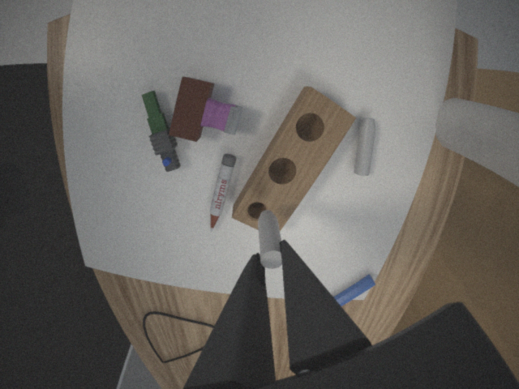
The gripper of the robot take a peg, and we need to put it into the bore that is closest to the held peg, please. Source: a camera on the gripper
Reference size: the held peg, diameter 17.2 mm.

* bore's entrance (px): (257, 211)
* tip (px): (267, 215)
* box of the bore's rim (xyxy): [247, 202, 266, 219]
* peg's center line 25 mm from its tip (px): (269, 232)
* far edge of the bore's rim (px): (258, 219)
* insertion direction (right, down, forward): [-0.03, -0.42, 0.91]
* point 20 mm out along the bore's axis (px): (257, 221)
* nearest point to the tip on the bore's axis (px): (257, 222)
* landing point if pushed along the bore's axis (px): (265, 205)
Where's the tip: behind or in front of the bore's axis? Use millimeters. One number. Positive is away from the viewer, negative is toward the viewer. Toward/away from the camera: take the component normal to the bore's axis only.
-6
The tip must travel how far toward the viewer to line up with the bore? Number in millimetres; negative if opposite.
-6
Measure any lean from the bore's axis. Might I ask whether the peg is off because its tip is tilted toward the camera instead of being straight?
Yes
